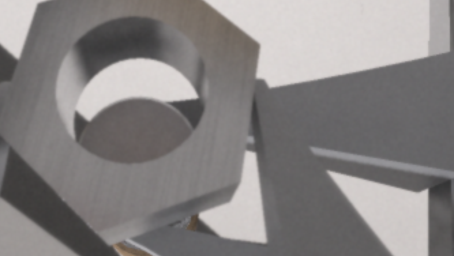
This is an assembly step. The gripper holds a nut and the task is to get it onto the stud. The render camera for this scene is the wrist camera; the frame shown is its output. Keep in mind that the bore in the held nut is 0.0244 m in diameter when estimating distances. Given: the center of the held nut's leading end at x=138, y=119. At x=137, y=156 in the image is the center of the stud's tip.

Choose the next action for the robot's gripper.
Move the nut 6.7 mm down in the image. Then guide it straight on.
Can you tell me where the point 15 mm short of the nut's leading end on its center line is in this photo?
x=134, y=95
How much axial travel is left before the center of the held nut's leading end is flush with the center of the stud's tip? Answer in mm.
Unclear when looking along the axis: about 0 to 10 mm. A side view would help.
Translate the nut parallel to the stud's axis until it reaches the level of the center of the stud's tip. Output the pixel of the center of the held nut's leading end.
x=138, y=120
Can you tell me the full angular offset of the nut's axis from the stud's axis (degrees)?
0
